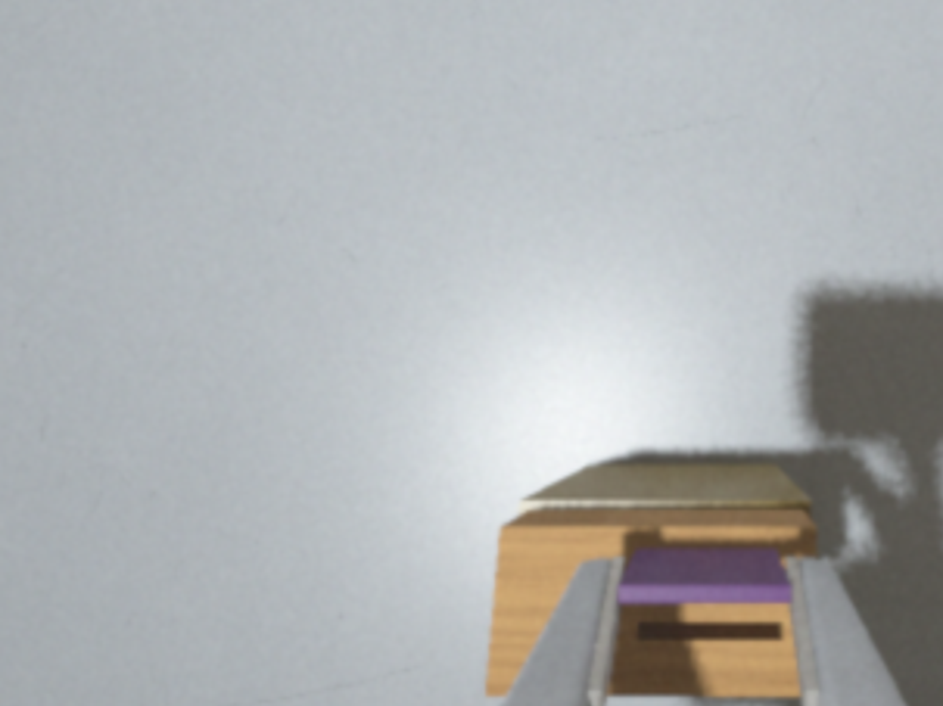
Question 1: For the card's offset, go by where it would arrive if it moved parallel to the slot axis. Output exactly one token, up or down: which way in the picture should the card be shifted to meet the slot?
down

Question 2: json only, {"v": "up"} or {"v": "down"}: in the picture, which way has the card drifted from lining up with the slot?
{"v": "up"}
